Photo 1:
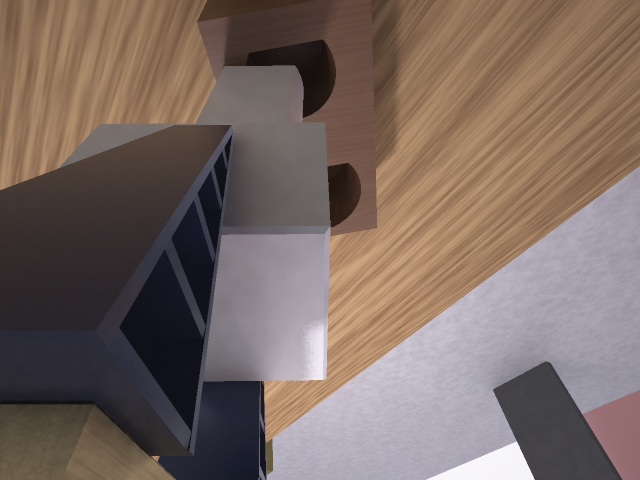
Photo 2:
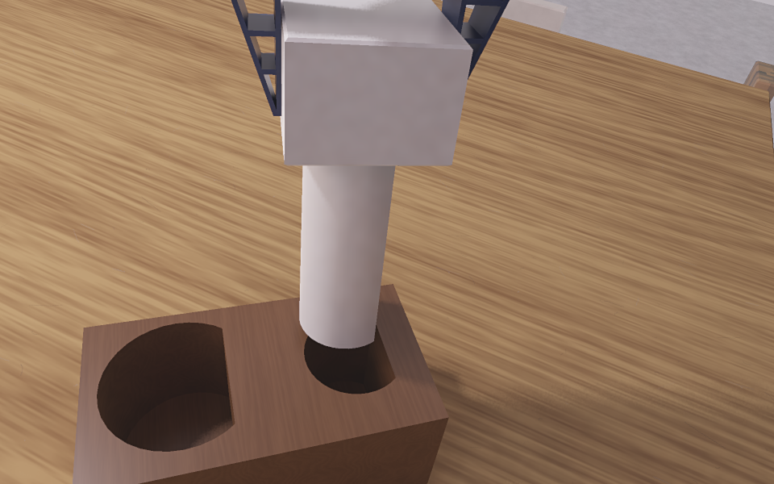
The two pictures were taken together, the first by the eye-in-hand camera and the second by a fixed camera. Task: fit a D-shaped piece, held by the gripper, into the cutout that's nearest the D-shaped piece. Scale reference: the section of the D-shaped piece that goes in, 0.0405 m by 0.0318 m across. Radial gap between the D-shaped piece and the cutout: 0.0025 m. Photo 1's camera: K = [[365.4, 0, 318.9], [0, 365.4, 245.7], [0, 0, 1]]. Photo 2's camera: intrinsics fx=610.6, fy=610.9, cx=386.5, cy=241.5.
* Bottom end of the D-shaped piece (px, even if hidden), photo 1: (262, 89)
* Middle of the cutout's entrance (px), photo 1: (291, 76)
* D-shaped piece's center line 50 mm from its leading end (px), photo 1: (250, 138)
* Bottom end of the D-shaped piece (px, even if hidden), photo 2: (343, 318)
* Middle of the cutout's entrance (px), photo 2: (354, 351)
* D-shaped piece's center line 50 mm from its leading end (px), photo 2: (350, 229)
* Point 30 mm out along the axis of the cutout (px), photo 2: (360, 306)
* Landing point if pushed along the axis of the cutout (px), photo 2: (342, 326)
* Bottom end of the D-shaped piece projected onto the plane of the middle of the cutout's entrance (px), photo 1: (262, 85)

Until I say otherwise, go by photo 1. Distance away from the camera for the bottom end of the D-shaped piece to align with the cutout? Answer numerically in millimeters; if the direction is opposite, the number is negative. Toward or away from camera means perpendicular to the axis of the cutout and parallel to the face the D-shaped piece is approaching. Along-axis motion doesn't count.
-4

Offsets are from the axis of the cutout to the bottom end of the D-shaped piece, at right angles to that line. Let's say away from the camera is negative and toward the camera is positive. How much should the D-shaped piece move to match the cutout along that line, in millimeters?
+4 mm

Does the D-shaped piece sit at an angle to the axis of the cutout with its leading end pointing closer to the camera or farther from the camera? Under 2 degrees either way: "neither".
neither

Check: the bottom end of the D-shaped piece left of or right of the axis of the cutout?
Left

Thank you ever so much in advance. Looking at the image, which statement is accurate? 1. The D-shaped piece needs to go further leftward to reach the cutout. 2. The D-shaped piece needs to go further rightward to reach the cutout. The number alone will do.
2

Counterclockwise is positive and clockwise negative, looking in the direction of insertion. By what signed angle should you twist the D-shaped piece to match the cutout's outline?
+8°
